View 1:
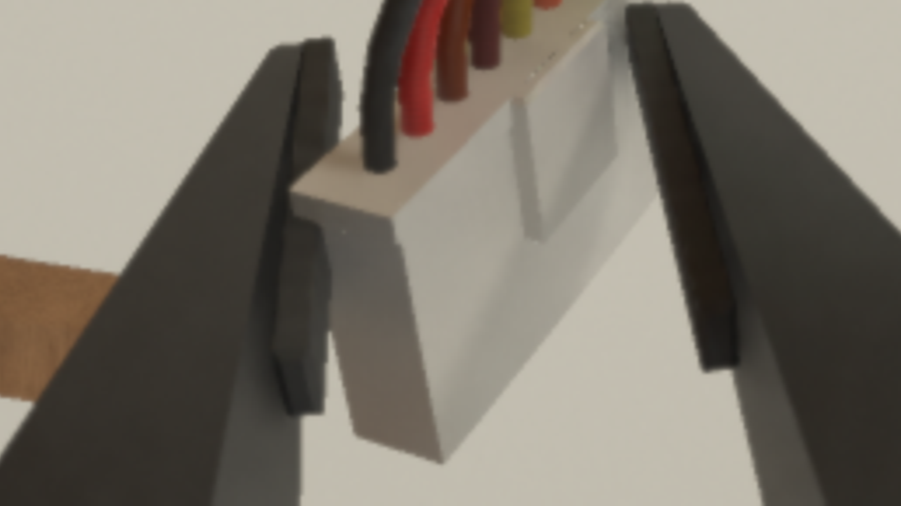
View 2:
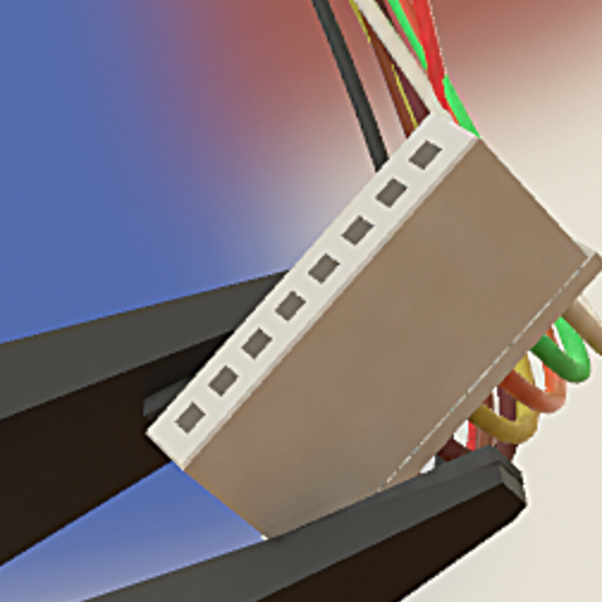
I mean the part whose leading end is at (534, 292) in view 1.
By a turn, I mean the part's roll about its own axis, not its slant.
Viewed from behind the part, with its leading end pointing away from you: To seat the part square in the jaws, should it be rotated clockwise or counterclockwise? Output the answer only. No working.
Counterclockwise
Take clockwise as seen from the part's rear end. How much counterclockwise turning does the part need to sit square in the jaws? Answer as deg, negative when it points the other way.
32
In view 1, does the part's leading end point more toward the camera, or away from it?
Away
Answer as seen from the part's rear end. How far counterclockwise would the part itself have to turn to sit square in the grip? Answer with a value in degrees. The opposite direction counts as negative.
32
